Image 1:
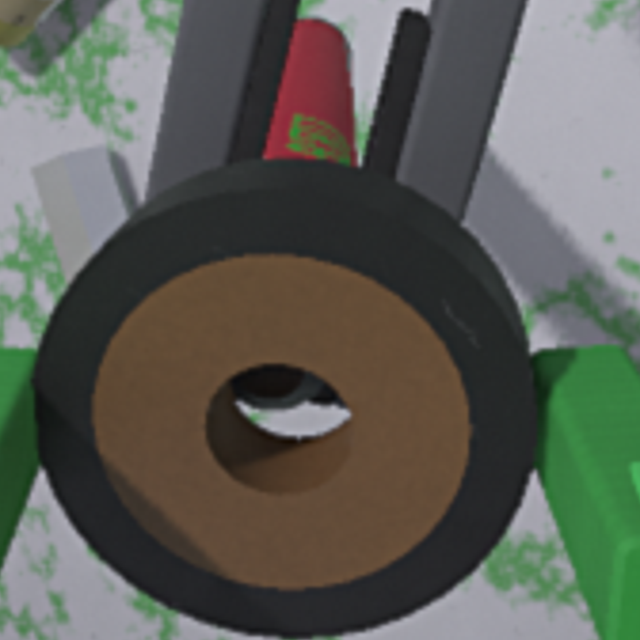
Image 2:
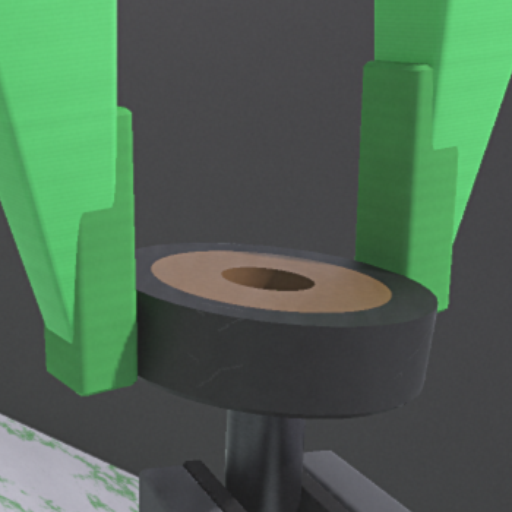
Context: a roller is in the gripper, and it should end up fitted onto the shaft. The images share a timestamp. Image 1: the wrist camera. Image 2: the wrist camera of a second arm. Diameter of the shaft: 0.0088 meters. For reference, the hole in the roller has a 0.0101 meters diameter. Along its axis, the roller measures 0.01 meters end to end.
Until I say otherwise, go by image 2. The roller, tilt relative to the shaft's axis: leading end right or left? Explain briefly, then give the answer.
Leading end at (256, 362)
10 mm back along its center line: (267, 278)
If it were straight, that would be at (260, 279)
The difference has a component of 7.0 px right
At about 9.4 px/mm, that's 7.0 / 9.4 = 0.7 mm
Its back end leans asin(0.7 / 10) = 4° that way, so its leading end points left
Final answer: left
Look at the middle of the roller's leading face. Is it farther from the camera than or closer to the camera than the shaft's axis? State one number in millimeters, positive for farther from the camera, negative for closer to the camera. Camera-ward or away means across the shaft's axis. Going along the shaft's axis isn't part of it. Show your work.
Image 2: leading end at (256, 362), shaft at (268, 373)
Image 1: leading end at (296, 376), shaft at (270, 369)
Let g be the gap along the axis, d the offset away from image 2's camera, and s the offset to the right in image 2
s ≈ -1.4 mm
In image 2 it looks 1.2 mm out along the axis: 0.93 g + 0.37 d = 1.2
In image 1 it looks 0.3 mm out along the axis: 0.39 g + 0.78 d - 0.49 s = 0.3
Solving: g = 1.9 mm, d = -1.4 mm
Final answer: -1.4
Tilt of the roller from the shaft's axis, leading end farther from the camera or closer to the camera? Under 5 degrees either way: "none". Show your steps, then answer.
If it were straight, the roller would be seen about 69° from end-on
It's seen about 72° from end-on
Its back end leans 72 - 69 = 3° farther from the camera, so its leading end points closer to the camera
Final answer: none
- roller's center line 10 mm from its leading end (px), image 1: (278, 430)
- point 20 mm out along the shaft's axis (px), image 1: (255, 488)
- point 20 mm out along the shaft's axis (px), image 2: (277, 206)
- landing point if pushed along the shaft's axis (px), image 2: (255, 377)
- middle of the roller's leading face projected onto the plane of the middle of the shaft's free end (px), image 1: (296, 367)
